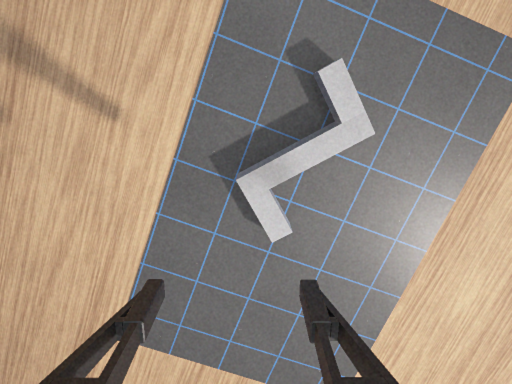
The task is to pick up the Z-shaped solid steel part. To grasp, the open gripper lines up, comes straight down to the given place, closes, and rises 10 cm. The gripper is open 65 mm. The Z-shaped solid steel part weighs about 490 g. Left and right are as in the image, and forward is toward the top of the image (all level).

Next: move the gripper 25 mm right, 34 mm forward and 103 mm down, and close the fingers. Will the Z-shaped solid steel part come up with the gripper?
Yes.
